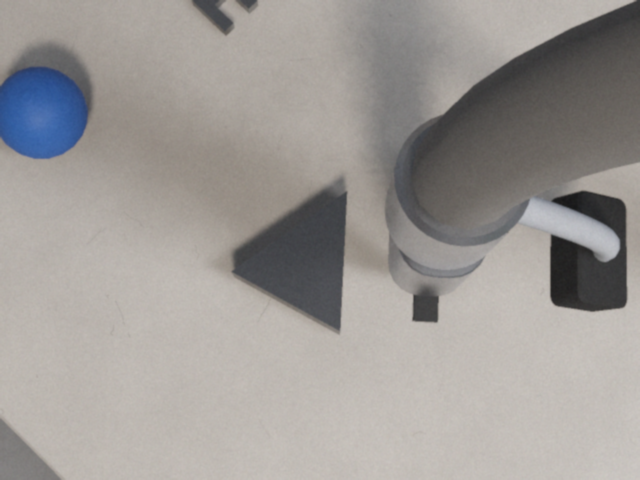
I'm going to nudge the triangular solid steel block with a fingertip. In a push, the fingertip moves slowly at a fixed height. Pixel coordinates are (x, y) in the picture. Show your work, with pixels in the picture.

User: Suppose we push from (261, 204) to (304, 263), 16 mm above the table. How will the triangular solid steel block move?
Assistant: Center of mass: (306, 267)
The line of the push goes through the center of mass.
That leaves almost no lever to turn it.
Answer: It slides along with almost no turn.
